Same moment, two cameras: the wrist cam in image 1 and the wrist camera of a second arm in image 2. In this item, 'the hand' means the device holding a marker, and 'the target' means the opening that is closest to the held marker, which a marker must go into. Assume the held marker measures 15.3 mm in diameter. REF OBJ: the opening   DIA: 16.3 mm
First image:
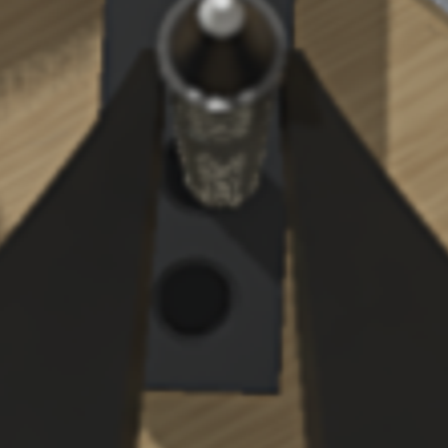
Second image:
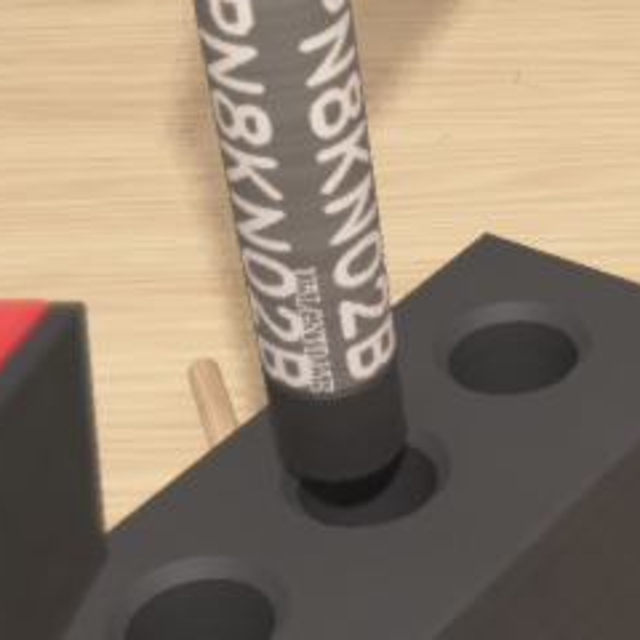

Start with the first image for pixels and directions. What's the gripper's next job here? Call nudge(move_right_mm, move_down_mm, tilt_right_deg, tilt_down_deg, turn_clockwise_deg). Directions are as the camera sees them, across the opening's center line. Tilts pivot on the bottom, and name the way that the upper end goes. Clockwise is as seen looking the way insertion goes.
nudge(-4.3, -1.6, 4, 4, 0)
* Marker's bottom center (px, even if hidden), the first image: (221, 179)
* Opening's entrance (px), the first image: (201, 172)
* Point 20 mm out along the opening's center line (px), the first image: (207, 166)
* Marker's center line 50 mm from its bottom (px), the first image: (221, 143)
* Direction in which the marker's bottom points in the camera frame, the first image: [0.00, 0.24, 0.97]
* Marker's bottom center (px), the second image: (342, 440)
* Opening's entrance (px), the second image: (365, 471)
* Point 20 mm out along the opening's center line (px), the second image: (343, 330)
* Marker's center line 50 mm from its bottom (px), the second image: (286, 86)
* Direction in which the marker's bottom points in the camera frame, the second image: [0.02, 0.75, 0.66]
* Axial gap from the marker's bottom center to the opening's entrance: 1.8 mm
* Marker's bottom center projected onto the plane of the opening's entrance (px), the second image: (344, 453)
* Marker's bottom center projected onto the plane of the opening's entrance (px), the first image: (221, 179)
